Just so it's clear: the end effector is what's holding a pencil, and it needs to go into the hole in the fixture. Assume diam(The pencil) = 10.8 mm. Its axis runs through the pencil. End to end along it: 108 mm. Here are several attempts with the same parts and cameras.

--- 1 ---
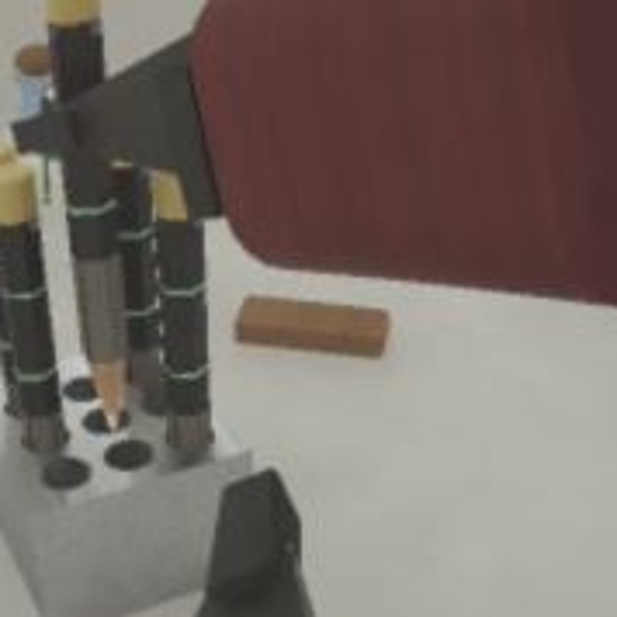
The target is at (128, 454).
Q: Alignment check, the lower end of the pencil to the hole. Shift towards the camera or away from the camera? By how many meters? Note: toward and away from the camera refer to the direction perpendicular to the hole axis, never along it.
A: Away, 0.0016 m

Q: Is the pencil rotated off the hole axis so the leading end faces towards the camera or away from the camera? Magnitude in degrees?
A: Towards, 1.3°

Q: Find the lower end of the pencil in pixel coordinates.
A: (114, 429)

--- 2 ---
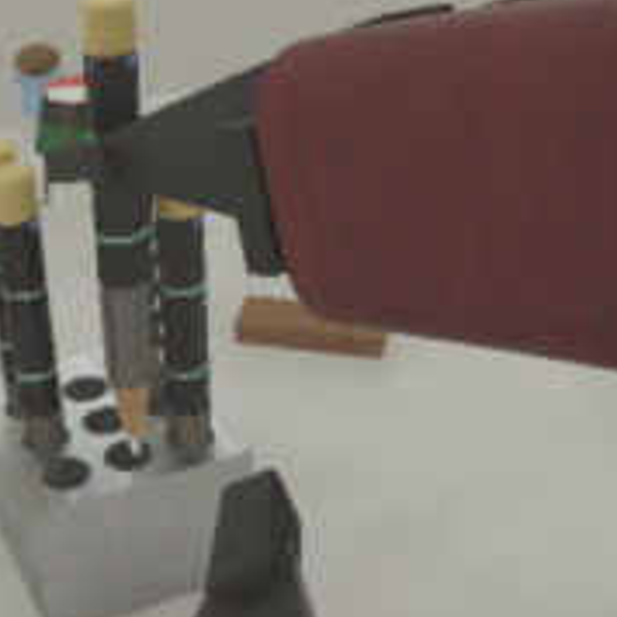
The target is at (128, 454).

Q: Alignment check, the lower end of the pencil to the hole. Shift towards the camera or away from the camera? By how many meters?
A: Away, 0.0030 m

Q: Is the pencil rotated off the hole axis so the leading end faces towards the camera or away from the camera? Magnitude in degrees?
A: Towards, 1.0°

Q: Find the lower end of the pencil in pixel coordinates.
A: (135, 453)

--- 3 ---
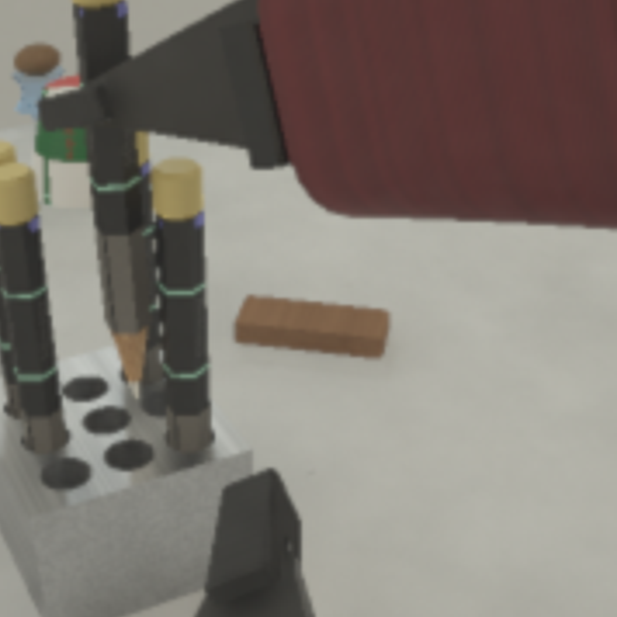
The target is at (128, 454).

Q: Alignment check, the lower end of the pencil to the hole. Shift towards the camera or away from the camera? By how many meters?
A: Towards, 0.0082 m

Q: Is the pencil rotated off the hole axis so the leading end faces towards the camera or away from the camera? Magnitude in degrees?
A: Away, 1.5°

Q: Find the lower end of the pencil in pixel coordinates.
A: (136, 396)

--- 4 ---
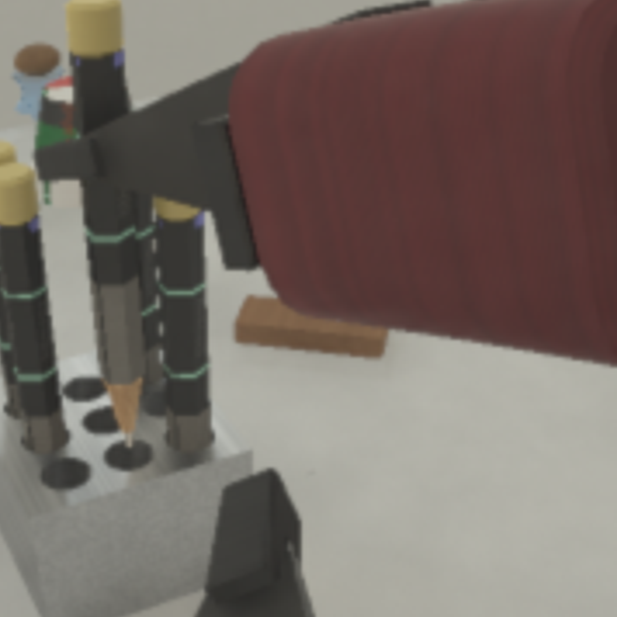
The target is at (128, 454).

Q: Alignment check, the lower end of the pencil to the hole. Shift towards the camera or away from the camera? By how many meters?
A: Away, 0.0001 m

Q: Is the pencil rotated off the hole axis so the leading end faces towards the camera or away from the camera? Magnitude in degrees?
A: 0.0°

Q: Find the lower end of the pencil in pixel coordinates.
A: (129, 446)

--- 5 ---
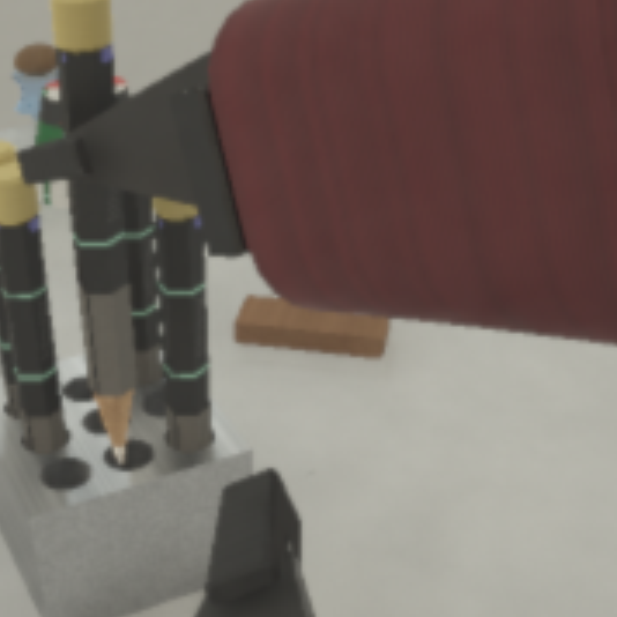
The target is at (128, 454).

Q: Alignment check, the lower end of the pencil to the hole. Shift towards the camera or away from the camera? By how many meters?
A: Away, 0.0116 m

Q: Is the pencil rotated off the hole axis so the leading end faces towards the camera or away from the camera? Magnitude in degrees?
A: 0.0°

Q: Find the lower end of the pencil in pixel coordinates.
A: (120, 461)

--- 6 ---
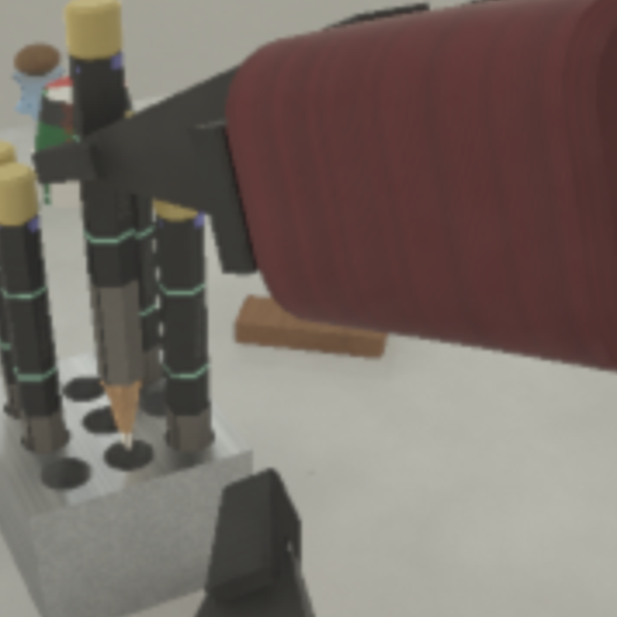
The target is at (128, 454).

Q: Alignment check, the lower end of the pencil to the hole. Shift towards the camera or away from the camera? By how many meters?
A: 0.0000 m

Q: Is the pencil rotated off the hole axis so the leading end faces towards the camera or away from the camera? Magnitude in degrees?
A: 0.0°

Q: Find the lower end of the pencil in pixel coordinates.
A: (128, 448)

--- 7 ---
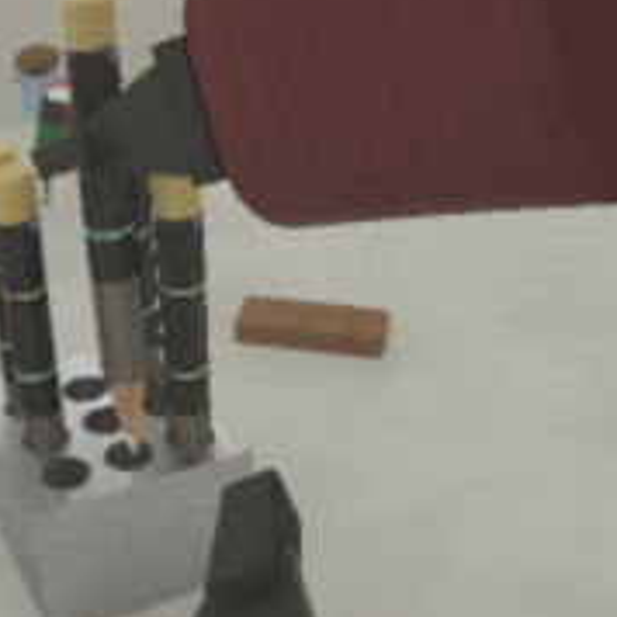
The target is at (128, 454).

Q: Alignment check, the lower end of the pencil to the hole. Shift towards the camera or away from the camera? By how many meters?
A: Away, 0.0022 m

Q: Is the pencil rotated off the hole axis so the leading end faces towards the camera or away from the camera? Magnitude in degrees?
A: Towards, 3.4°

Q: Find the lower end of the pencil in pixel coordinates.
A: (134, 451)
